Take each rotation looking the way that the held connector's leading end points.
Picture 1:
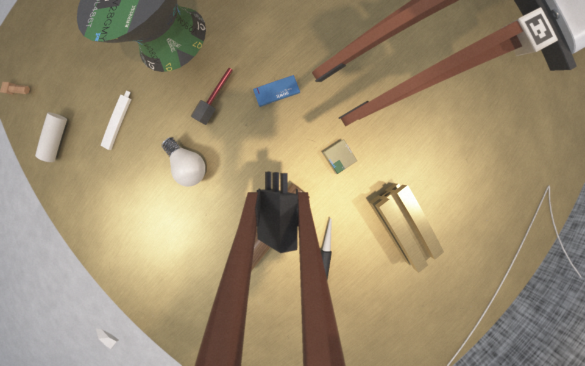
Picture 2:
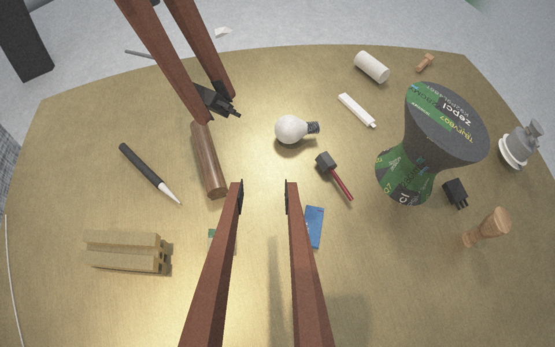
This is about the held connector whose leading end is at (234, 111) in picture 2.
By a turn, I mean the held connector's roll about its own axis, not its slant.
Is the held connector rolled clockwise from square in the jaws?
yes
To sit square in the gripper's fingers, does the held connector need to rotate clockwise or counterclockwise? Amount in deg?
counterclockwise, 30 degrees
